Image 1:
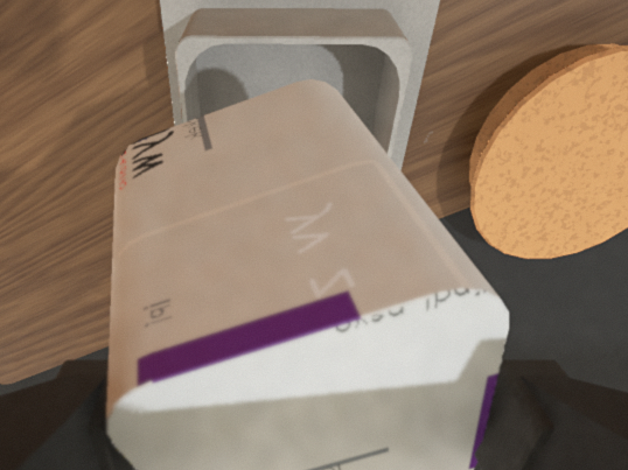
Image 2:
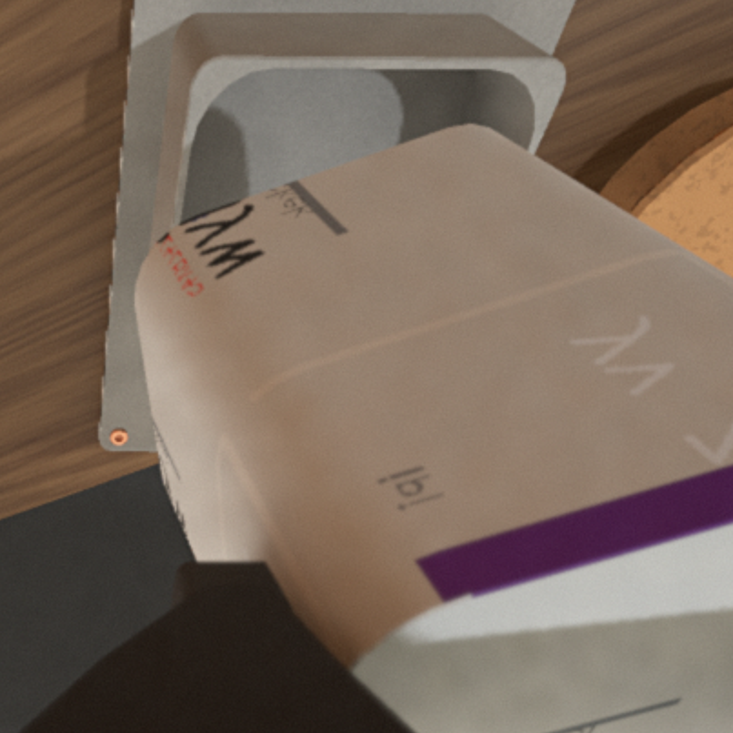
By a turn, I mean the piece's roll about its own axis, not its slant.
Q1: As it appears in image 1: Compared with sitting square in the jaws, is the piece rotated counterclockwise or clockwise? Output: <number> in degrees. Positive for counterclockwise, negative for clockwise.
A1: 15

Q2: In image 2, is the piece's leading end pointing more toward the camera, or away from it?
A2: away

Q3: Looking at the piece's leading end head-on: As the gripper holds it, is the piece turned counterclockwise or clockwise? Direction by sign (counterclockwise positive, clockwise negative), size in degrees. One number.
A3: -15

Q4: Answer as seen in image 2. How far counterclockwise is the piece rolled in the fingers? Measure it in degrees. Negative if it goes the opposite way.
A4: 15
